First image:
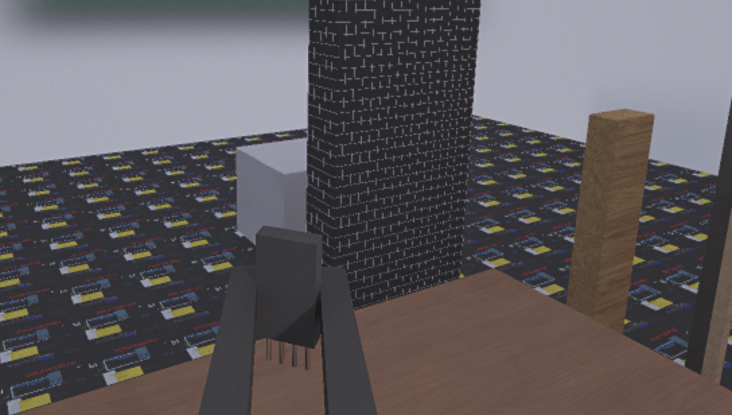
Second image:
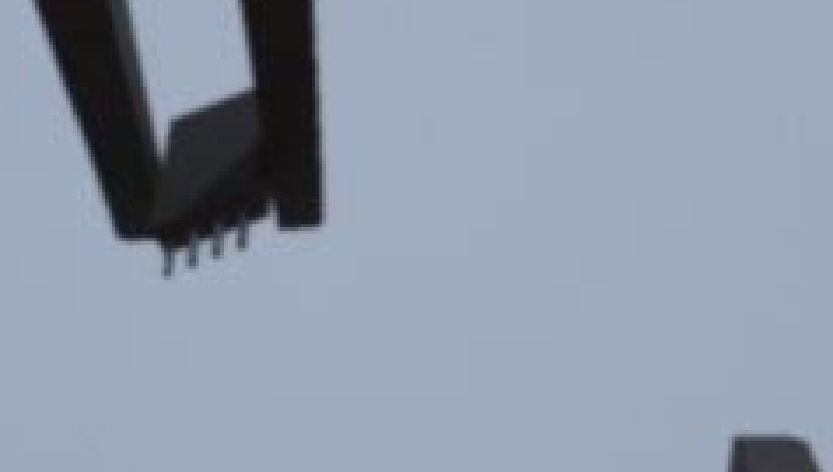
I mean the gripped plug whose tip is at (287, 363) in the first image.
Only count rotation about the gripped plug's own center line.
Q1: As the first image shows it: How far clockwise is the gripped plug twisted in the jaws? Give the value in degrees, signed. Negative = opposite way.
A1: 19
